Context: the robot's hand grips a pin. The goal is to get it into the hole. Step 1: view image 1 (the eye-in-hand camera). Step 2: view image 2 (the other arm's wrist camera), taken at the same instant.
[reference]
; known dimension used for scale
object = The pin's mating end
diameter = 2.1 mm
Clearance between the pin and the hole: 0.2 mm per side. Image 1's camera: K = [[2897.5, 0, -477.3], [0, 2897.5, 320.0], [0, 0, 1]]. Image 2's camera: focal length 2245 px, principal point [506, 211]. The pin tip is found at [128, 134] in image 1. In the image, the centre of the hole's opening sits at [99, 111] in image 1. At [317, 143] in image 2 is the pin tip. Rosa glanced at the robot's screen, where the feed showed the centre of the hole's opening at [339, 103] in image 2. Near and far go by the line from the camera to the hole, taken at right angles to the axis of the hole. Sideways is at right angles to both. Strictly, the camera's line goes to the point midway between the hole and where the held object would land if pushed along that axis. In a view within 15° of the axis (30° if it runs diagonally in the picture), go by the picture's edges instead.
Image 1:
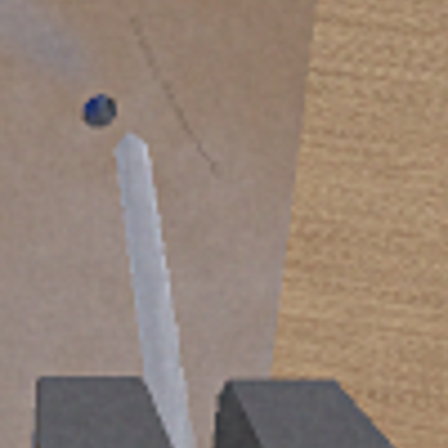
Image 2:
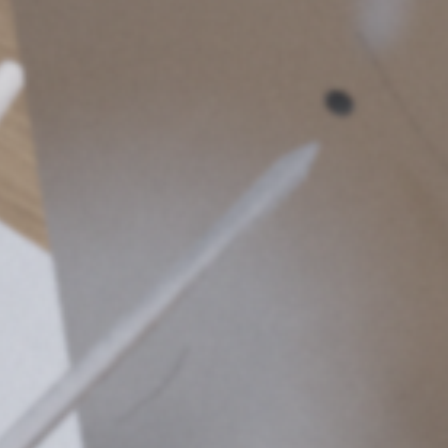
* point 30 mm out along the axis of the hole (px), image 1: [228, 294]
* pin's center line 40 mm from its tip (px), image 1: [168, 405]
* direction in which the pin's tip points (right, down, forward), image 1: [0.13, -0.42, 0.90]
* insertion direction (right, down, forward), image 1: [-0.07, -0.42, 0.90]
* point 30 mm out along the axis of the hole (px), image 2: [178, 371]
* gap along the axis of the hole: 5.8 mm
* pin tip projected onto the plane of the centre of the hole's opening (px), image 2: [344, 97]
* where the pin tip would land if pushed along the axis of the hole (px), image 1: [106, 103]

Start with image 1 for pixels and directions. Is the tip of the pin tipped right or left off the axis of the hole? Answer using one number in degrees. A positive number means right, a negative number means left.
12

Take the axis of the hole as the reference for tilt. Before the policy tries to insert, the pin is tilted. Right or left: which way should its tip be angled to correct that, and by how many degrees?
Left, 12 degrees

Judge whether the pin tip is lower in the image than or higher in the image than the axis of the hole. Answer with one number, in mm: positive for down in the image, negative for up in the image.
-0.6

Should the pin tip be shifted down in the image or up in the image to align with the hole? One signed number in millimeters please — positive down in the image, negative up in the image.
0.6
